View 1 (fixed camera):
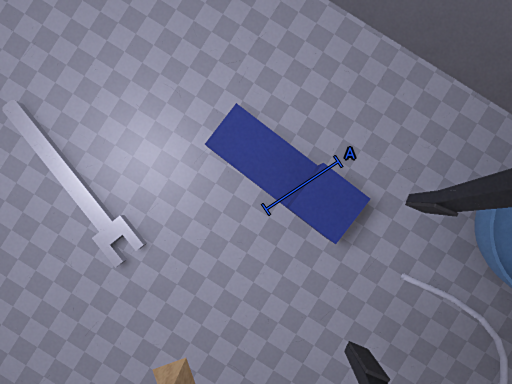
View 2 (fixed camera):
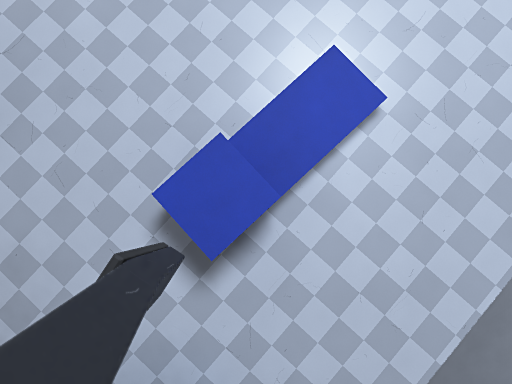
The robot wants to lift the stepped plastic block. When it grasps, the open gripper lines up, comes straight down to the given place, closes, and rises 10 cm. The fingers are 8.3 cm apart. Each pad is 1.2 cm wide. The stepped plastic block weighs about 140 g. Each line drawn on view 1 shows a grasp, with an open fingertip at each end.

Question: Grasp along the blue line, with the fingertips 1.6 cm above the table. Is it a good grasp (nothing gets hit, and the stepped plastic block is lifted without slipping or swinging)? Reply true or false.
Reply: false
